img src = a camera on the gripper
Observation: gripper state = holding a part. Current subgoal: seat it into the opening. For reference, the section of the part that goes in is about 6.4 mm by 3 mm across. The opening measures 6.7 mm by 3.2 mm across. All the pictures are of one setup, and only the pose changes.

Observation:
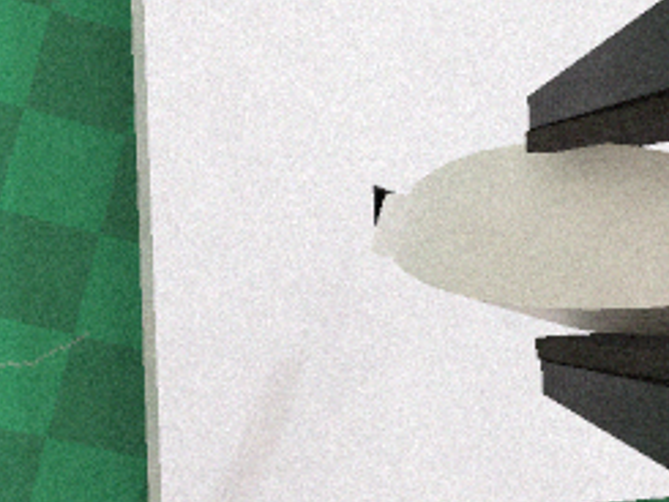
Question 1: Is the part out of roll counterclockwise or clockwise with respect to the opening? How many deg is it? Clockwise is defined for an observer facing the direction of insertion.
clockwise, 18.2°
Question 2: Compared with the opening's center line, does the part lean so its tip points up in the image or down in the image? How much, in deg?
up, 3.1°
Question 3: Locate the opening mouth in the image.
(390, 217)

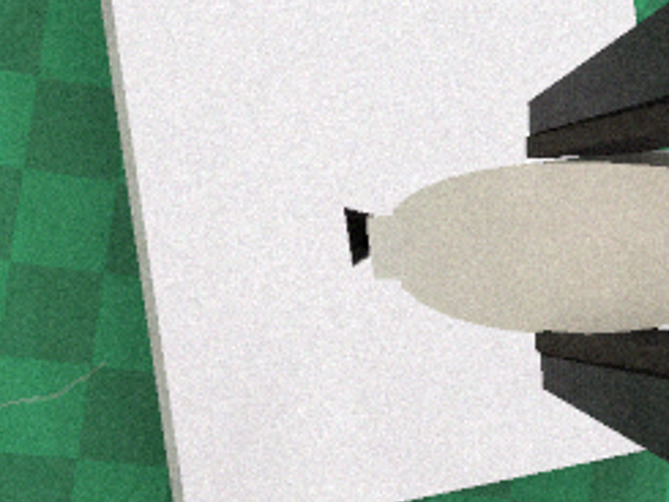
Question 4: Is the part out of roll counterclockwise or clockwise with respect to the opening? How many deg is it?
clockwise, 1.5°
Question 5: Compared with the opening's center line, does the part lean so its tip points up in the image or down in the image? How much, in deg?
down, 1.1°
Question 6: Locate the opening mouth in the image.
(362, 234)
